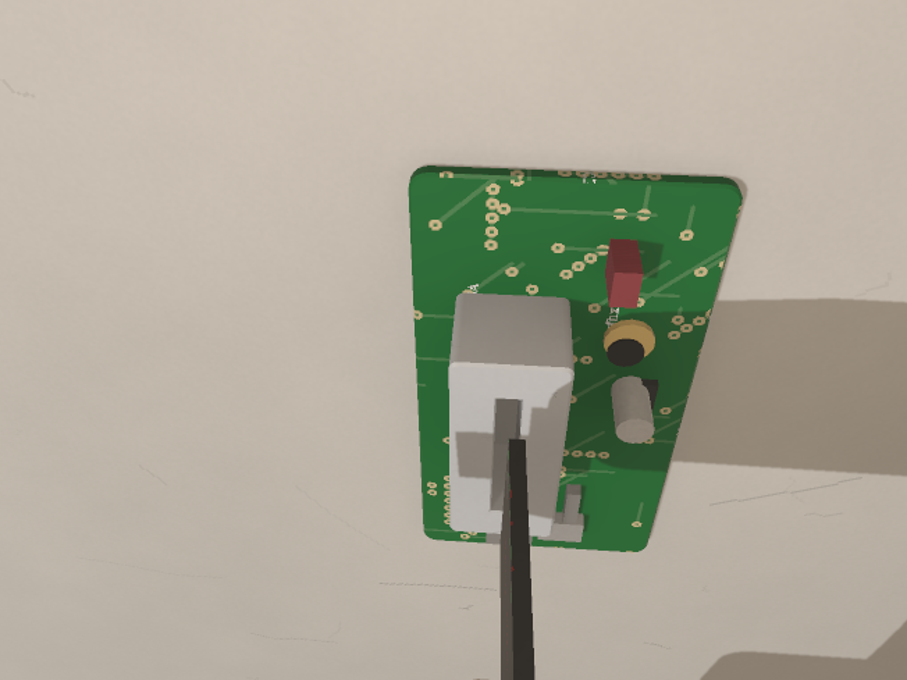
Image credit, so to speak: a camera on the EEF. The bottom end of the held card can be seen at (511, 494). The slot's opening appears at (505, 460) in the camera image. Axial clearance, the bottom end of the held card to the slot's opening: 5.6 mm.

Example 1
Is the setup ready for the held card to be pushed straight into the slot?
No. Shift the held card 1.0 mm left. Then slide it straight in.
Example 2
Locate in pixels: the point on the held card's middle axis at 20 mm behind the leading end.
(515, 642)
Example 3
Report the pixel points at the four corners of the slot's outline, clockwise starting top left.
(496, 399), (522, 400), (513, 512), (490, 511)
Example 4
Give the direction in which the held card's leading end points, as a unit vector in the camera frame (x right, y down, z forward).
[0.03, -0.63, 0.78]
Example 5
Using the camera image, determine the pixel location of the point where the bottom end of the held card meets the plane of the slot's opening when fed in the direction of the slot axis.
(512, 460)
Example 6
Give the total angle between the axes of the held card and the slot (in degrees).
2°
